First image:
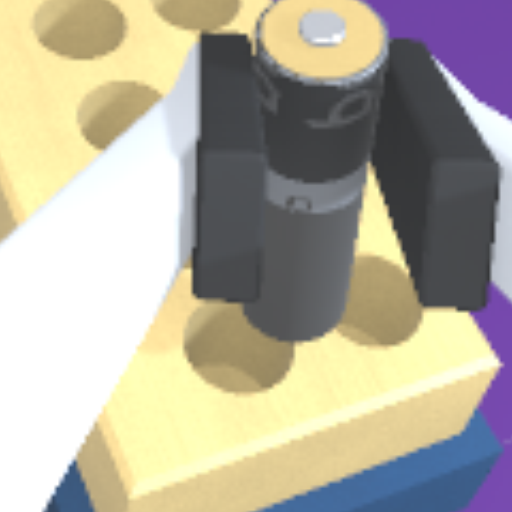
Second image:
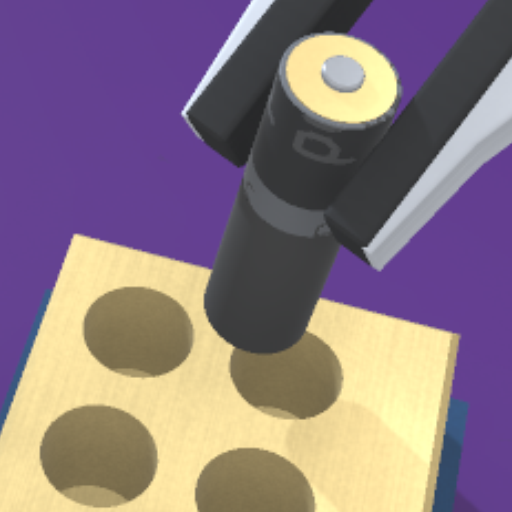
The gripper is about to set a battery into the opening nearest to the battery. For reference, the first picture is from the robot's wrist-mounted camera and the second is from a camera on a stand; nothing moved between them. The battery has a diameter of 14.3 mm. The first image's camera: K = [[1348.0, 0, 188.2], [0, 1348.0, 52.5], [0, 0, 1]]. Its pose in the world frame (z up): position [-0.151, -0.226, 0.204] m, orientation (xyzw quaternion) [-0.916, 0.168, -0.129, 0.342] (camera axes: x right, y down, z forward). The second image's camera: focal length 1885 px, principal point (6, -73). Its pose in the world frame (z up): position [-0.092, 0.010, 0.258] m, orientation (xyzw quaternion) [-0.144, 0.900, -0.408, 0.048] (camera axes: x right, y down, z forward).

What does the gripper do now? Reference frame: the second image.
Tilt the battery's top 5° left and 4° to the far side, pivoting on its tip. Shift the battery 6 mm right and 1 mm to the near side. Then guide it straight in.
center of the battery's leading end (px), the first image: (292, 297)
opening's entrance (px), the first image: (239, 342)
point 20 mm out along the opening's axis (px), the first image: (262, 261)
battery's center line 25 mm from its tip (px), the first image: (305, 180)
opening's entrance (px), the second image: (286, 371)
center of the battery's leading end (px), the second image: (255, 308)
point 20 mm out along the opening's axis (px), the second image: (306, 280)
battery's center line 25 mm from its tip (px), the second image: (295, 202)
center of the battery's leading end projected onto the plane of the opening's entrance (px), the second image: (246, 354)
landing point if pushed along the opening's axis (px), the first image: (279, 337)
